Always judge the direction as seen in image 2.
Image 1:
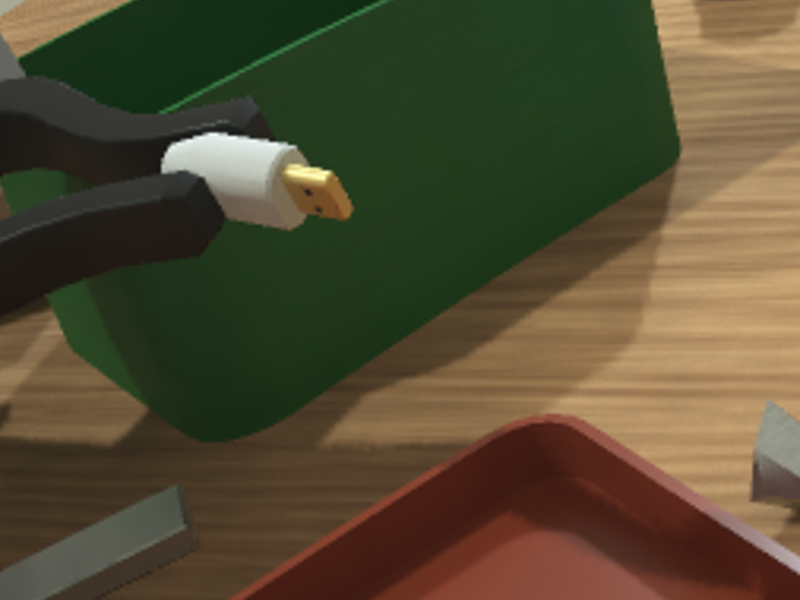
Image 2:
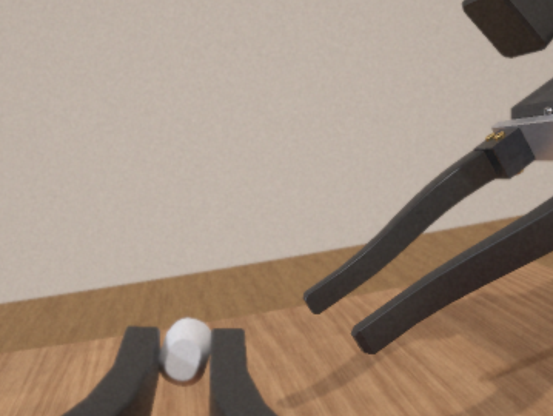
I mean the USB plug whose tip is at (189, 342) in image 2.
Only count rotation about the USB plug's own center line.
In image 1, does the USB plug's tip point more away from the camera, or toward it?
toward
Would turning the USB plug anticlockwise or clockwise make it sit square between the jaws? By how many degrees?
anticlockwise, 16°
